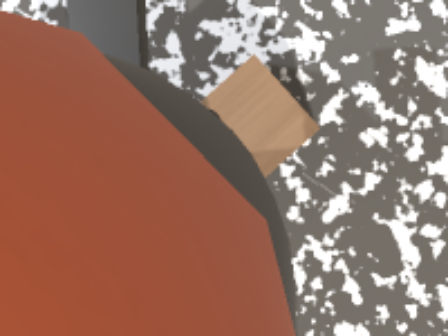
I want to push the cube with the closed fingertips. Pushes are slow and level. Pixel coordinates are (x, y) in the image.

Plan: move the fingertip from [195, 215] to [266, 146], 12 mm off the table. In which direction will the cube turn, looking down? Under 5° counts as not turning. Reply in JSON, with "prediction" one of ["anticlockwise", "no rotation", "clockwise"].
{"prediction": "anticlockwise"}
